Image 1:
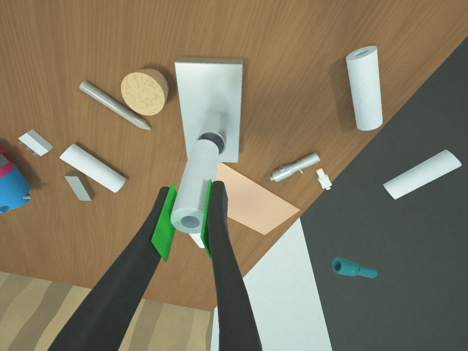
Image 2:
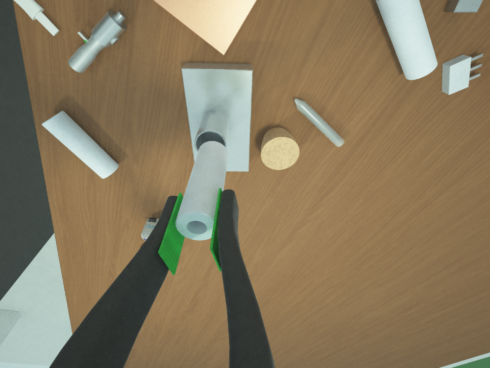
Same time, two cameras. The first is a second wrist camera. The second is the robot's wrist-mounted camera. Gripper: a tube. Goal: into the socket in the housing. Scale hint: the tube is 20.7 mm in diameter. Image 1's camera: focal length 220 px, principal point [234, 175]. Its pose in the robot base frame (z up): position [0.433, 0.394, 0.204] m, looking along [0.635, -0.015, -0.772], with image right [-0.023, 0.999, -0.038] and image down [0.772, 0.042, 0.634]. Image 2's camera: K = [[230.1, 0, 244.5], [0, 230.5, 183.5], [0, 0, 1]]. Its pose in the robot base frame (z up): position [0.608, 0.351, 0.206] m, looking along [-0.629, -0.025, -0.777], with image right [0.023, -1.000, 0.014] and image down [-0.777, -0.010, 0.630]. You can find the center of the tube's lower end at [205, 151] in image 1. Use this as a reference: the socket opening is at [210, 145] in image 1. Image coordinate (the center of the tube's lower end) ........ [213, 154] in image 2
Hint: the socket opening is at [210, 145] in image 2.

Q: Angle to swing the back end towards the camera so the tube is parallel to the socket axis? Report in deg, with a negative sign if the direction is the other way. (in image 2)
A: 0.5
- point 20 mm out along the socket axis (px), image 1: [207, 159]
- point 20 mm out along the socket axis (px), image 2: [207, 160]
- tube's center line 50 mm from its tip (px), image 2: [202, 204]
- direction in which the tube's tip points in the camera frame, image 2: [0.01, -0.63, 0.77]
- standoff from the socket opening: 11.0 mm
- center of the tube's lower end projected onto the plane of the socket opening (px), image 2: [214, 146]
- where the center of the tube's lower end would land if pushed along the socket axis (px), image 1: [207, 143]
